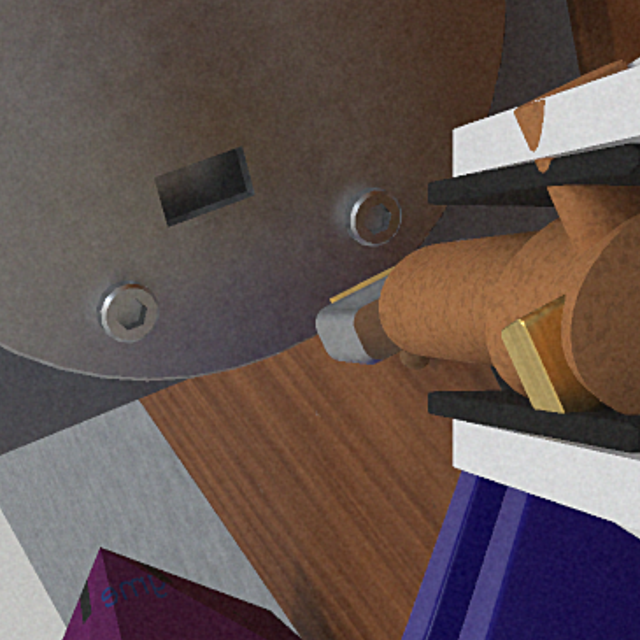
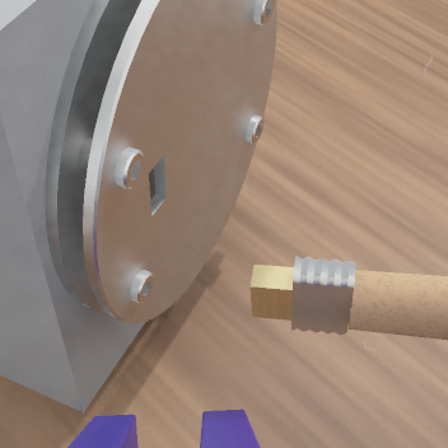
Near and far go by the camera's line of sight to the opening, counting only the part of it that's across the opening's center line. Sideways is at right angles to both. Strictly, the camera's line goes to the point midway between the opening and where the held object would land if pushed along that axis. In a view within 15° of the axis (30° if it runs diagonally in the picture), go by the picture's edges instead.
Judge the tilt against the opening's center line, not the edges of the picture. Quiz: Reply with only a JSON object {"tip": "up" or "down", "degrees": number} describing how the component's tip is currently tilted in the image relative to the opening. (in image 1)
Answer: {"tip": "down", "degrees": 8}
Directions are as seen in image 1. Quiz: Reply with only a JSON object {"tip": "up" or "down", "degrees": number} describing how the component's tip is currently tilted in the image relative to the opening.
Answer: {"tip": "down", "degrees": 8}
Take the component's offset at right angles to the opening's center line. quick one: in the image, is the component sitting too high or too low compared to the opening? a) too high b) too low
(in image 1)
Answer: b
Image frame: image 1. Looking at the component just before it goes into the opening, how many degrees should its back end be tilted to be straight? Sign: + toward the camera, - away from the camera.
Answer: -15°
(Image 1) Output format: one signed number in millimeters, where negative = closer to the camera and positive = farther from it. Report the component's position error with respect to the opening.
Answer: 11.1
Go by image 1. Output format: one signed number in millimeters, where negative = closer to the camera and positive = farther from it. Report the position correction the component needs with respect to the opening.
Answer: -11.1
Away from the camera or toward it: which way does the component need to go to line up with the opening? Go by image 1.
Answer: toward
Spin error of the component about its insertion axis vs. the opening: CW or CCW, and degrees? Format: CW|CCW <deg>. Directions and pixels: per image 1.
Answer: CCW 6
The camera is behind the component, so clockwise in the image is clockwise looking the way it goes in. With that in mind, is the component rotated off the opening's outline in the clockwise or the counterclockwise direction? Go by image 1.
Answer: It's rotated off in the counterclockwise direction.
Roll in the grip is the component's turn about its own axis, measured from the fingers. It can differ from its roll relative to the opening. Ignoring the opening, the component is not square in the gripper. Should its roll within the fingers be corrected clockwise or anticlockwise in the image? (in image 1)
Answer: Clockwise
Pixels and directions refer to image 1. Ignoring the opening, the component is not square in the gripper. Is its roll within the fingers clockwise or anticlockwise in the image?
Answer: Anticlockwise
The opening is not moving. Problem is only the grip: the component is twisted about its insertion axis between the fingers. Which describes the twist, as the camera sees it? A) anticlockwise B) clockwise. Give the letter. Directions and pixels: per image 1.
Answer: A
